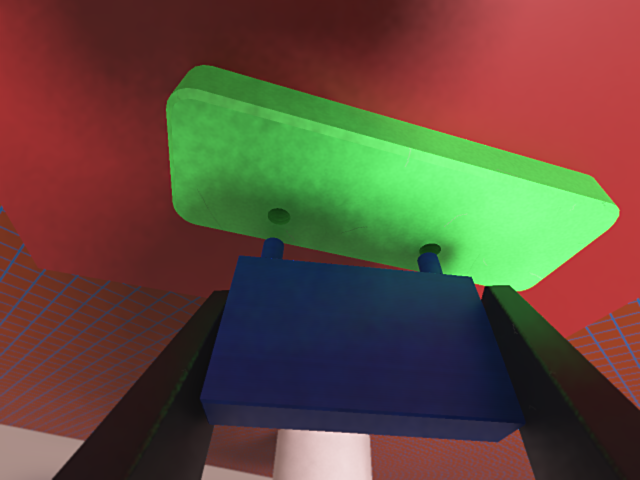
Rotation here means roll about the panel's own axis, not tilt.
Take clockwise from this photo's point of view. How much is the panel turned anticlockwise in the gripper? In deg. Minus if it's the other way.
-12
